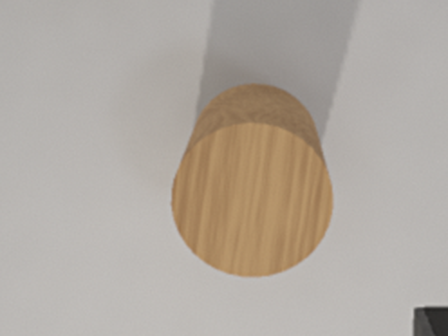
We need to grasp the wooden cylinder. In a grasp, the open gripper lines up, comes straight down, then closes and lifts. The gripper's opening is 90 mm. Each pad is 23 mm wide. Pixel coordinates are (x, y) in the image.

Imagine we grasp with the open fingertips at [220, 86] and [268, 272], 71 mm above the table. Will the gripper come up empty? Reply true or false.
false
